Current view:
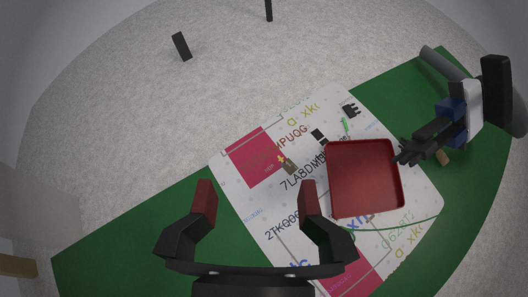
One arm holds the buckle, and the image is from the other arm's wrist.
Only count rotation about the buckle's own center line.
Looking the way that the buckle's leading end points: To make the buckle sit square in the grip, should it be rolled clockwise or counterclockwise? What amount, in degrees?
Counterclockwise, 14°
